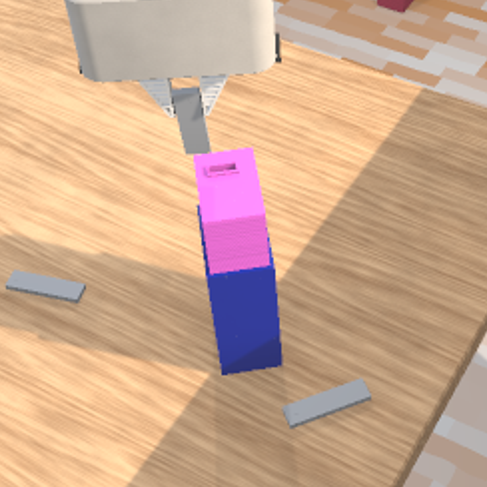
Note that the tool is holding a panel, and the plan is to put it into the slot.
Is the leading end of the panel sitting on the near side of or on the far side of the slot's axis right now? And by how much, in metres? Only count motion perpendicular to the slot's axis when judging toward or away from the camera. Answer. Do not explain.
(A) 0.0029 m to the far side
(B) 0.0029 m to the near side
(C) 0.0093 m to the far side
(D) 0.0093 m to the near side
C
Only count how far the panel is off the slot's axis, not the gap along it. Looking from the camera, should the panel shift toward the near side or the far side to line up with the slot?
Near side
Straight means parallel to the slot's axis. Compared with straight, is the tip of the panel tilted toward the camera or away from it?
The tip is tilted 11° away from the camera.
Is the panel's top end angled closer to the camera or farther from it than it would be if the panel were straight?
It's angled closer to the camera.
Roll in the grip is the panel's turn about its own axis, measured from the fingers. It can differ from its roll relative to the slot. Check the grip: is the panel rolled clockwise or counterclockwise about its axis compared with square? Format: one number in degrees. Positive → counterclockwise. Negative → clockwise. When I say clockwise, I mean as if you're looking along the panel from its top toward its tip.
+2
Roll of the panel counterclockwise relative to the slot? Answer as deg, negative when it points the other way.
-5
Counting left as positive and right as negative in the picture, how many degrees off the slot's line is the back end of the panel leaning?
2°
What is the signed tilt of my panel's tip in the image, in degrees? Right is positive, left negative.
2°
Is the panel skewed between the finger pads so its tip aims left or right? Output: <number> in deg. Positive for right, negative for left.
+1
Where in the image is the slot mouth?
[222, 167]
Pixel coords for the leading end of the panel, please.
[198, 151]
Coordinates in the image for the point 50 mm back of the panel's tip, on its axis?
[188, 105]
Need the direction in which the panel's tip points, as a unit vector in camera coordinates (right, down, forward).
[0.04, 0.54, 0.84]
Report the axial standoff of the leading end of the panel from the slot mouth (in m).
0.0095 m
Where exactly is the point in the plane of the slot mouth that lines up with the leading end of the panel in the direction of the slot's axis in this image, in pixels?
[199, 161]
